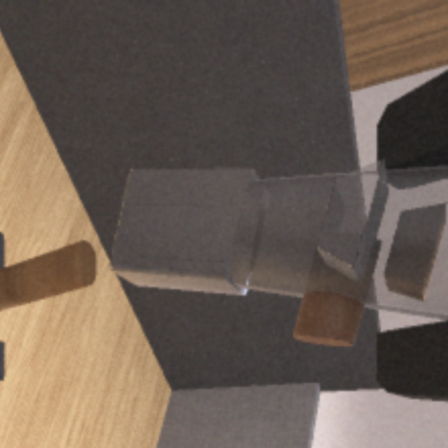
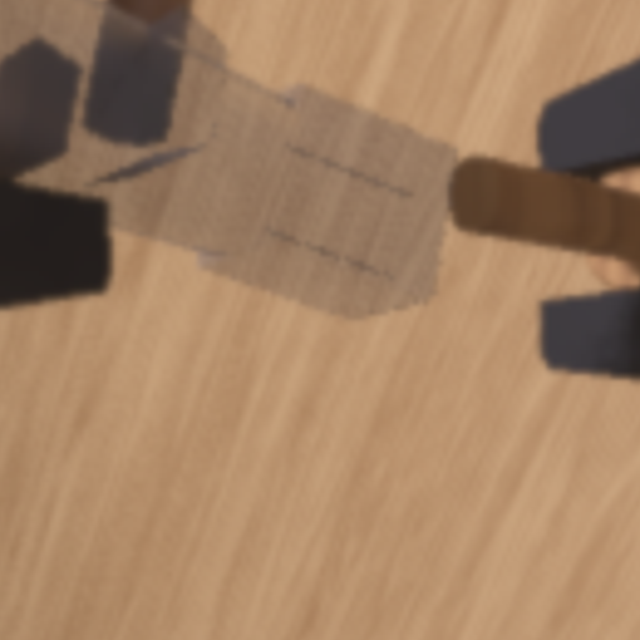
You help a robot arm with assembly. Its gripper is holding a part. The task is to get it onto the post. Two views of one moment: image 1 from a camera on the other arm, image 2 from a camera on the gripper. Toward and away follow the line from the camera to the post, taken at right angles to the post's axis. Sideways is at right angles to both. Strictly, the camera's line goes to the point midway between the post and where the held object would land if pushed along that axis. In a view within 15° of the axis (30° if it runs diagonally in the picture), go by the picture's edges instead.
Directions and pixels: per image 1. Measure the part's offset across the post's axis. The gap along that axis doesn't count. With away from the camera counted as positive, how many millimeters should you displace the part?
-4 mm
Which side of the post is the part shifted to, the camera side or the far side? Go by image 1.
The far side, 4 mm.
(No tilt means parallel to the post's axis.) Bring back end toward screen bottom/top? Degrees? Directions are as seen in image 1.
Toward screen top, 19°
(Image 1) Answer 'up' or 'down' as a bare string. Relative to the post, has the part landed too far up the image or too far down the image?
up
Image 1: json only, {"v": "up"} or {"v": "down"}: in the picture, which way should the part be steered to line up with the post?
{"v": "down"}
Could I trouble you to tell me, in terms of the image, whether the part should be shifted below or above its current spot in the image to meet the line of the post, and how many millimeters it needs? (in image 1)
Below, 2 mm
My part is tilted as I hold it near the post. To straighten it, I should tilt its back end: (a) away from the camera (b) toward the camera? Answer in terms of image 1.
b
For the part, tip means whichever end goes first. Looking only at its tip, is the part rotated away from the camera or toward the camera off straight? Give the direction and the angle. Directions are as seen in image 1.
Toward the camera, 9°
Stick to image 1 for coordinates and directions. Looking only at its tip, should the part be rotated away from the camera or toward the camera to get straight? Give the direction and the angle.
Away from the camera, 9°
